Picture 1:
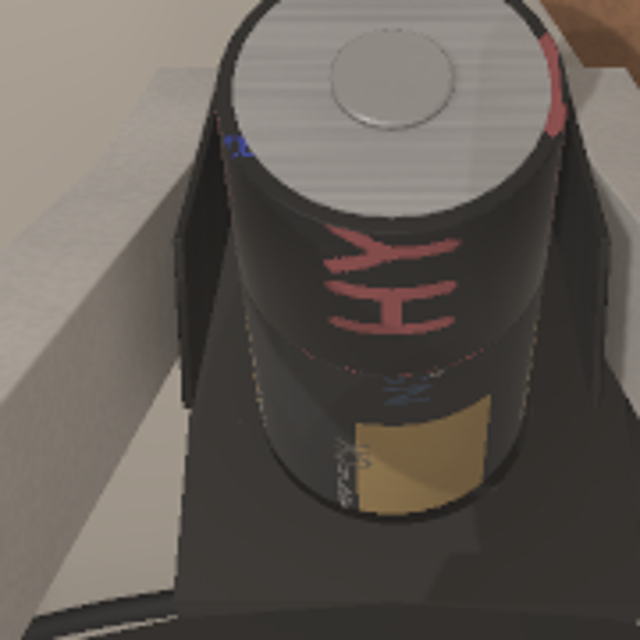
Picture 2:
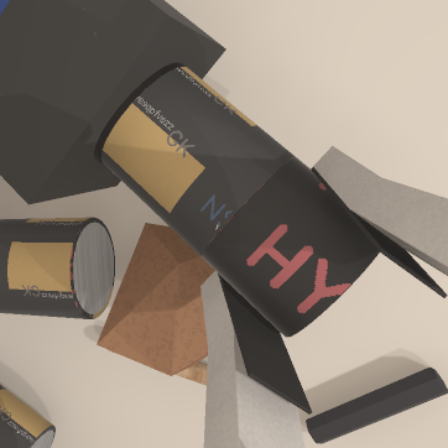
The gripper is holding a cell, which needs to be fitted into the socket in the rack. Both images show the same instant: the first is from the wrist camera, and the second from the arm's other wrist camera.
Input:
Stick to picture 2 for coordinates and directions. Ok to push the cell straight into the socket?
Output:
Yes. It's lined up and straight, so push it straight in.
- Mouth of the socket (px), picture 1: [396, 392]
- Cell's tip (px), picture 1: [392, 387]
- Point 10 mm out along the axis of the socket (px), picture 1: [396, 353]
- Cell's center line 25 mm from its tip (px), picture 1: [392, 282]
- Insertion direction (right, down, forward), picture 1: [0.00, 0.63, 0.78]
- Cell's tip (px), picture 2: [145, 116]
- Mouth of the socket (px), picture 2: [140, 115]
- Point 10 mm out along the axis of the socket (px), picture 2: [168, 139]
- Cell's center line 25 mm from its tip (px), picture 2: [217, 180]
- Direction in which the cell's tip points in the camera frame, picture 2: [-0.69, -0.66, 0.31]
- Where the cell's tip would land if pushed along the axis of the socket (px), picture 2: [142, 113]
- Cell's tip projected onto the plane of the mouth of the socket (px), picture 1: [392, 392]
